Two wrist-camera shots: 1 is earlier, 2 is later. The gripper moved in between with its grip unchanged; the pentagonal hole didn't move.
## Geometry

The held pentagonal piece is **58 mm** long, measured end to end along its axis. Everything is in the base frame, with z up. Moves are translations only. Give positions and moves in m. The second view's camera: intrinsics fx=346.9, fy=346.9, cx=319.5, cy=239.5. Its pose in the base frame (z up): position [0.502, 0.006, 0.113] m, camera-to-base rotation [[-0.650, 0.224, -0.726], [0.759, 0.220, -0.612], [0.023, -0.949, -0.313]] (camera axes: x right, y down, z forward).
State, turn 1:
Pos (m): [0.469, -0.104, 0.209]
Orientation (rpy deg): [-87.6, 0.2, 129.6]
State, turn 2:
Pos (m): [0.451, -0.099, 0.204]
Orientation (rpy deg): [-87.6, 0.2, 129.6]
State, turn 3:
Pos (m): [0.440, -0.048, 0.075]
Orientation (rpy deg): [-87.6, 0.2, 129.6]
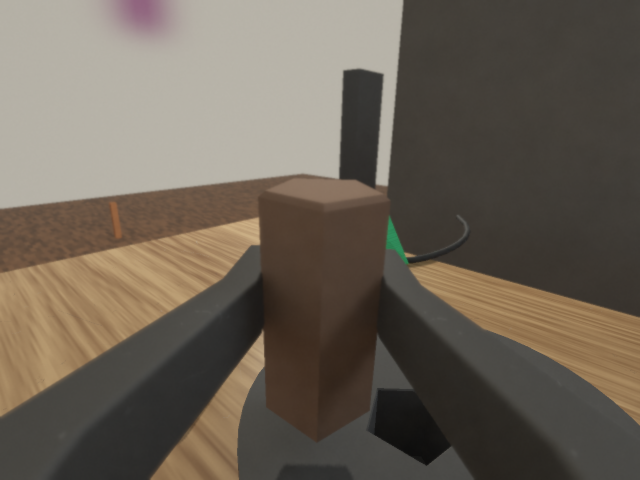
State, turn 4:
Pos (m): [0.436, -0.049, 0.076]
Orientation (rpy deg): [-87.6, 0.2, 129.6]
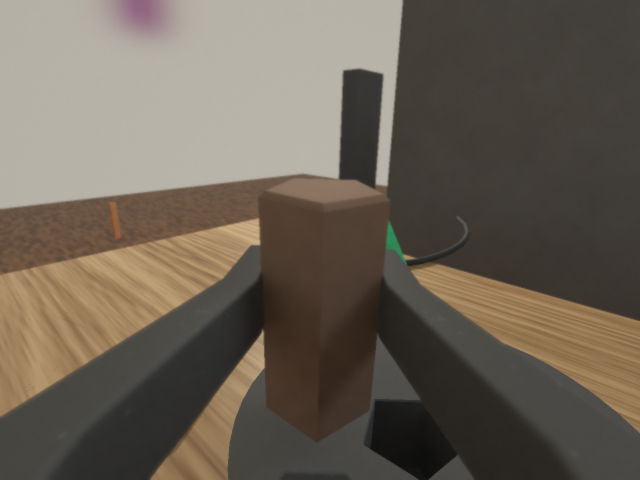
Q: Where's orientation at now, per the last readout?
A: [-87.6, 0.2, 129.6]

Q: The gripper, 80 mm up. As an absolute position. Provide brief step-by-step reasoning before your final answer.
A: Now at [0.436, -0.049, 0.076]
Move by [0.000, 0.000, 0.080]
x: 0.436 + 0.000 = 0.436
y: -0.049 + 0.000 = -0.049
z: 0.076 + 0.080 = 0.156
Final answer: [0.436, -0.049, 0.156]

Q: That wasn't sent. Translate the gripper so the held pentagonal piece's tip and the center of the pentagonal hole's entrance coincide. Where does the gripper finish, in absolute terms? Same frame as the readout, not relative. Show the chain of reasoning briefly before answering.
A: Now at [0.436, -0.049, 0.076]
Move by [-0.018, 0.020, -0.011]
x: 0.436 - 0.018 = 0.418
y: -0.049 + 0.020 = -0.029
z: 0.076 - 0.011 = 0.065
Final answer: [0.418, -0.029, 0.065]

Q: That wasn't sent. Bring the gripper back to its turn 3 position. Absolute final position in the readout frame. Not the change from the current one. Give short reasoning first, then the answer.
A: Now at [0.436, -0.049, 0.076]
Move by [0.004, 0.001, -0.001]
x: 0.436 + 0.004 = 0.440
y: -0.049 + 0.001 = -0.048
z: 0.076 - 0.001 = 0.075
Final answer: [0.440, -0.048, 0.075]
